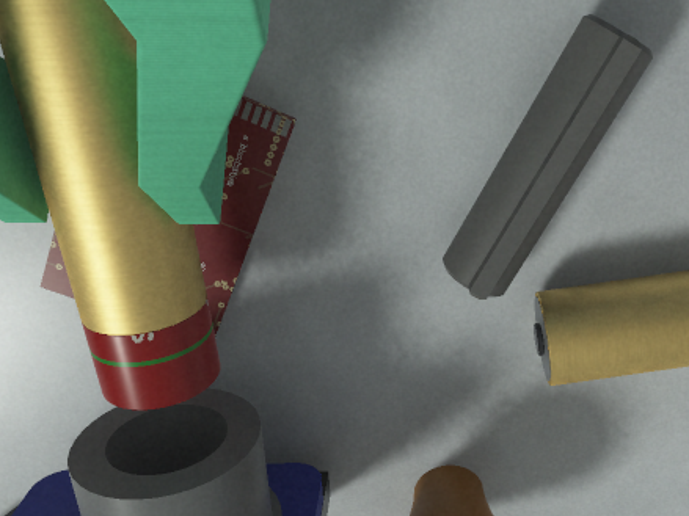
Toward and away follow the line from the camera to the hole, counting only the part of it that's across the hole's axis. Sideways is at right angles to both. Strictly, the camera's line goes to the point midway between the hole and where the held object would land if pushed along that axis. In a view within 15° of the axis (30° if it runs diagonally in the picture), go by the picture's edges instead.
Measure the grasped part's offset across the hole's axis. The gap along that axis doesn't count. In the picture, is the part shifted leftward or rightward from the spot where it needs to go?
It's shifted rightward.
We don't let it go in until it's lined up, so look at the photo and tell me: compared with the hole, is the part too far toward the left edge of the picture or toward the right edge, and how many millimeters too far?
Toward the right edge, 1.2 mm
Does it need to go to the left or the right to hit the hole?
left
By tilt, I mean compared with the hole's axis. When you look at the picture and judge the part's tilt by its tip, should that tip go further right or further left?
The tip should go further left.
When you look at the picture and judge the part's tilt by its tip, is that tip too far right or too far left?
The tip is too far right.
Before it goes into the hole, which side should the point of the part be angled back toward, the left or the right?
It should be angled back toward the left.
